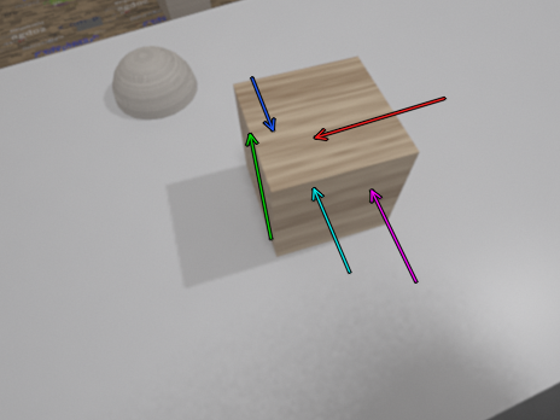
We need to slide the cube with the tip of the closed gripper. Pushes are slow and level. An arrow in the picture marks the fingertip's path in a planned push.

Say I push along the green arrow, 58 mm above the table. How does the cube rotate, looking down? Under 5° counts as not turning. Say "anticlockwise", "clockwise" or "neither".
clockwise
